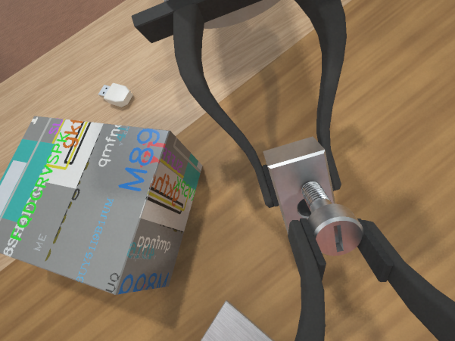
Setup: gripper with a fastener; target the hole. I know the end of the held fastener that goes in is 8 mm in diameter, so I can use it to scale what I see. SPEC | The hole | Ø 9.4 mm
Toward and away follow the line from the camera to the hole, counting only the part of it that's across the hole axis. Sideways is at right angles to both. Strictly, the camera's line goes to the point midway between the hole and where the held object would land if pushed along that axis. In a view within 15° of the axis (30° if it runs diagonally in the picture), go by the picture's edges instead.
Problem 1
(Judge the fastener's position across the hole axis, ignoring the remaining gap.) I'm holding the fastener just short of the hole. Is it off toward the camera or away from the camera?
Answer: It's off toward the camera.
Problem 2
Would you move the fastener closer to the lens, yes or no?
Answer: No
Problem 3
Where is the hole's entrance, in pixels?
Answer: (309, 207)
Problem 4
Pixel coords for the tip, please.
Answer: (311, 189)
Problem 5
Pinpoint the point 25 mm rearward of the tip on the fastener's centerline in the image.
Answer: (335, 233)
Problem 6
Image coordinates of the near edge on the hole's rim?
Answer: (304, 199)
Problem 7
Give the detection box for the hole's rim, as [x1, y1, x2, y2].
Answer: [298, 198, 321, 217]
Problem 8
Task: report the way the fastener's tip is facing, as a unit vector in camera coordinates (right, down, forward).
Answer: [0.00, -0.44, 0.90]
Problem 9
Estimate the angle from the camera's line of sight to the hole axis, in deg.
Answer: 37°
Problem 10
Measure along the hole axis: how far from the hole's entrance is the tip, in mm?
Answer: 1 mm
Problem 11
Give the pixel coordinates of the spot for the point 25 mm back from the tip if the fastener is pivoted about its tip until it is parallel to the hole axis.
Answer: (334, 230)
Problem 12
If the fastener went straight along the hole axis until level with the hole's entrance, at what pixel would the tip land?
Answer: (310, 187)
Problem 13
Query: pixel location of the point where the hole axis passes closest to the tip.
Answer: (310, 209)
